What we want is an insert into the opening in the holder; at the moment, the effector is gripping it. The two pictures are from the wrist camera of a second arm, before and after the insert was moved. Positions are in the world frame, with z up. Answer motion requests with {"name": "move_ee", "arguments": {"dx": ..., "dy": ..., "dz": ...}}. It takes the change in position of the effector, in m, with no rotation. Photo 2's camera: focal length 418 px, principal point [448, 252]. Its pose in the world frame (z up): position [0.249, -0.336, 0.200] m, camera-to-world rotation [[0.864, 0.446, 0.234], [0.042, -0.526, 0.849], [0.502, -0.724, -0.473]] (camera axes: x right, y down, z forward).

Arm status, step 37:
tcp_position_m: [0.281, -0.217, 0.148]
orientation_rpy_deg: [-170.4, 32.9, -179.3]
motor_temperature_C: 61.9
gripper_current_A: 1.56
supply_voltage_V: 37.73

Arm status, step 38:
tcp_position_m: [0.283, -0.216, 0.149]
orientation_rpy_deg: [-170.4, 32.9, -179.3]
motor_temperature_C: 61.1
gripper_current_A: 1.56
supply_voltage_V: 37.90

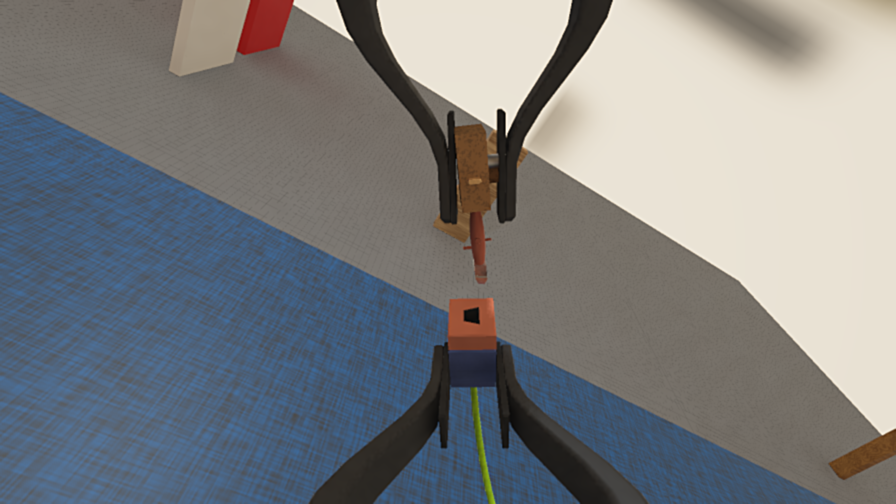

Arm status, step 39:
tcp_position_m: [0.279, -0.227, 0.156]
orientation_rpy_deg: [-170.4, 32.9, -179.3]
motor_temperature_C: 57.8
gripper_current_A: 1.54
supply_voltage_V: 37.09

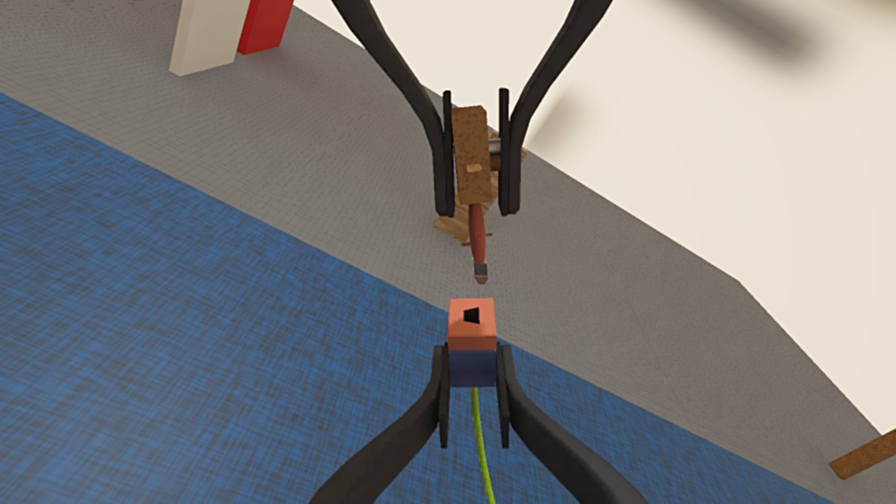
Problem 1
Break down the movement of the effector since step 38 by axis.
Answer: [-0.004, -0.011, 0.007]

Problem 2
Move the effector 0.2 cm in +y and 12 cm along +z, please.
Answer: {"name": "move_ee", "arguments": {"dx": 0.000, "dy": 0.002, "dz": 0.120}}

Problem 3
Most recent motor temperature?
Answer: 57.8 C

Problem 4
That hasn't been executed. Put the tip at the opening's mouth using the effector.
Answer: {"name": "move_ee", "arguments": {"dx": 0.003, "dy": -0.003, "dz": -0.011}}
